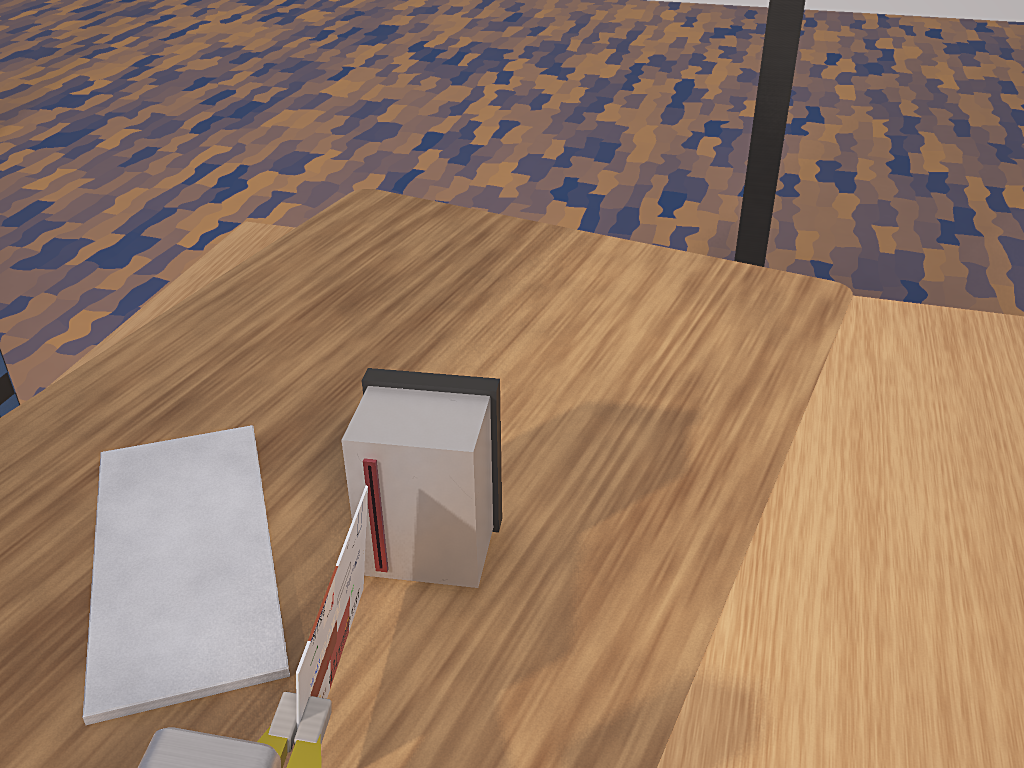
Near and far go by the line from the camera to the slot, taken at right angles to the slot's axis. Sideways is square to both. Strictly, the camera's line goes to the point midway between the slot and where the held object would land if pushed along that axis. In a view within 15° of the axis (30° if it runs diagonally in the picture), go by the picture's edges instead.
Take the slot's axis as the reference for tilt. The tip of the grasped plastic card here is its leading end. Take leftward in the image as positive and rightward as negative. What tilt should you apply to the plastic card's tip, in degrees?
-1.9°

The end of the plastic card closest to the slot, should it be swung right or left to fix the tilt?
It should be swung right.

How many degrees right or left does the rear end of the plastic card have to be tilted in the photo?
1.9° left.

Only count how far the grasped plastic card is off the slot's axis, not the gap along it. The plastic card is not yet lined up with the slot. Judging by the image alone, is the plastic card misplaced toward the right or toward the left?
Toward the left

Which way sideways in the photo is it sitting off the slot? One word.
left

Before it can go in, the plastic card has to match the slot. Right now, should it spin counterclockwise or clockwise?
counterclockwise

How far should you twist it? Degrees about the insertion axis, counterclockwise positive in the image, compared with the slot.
+7.1

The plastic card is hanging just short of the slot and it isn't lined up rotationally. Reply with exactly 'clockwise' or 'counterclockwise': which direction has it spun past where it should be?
clockwise

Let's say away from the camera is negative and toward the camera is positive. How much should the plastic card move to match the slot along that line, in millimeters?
-2.9 mm

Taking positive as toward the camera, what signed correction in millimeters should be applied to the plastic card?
-2.9 mm
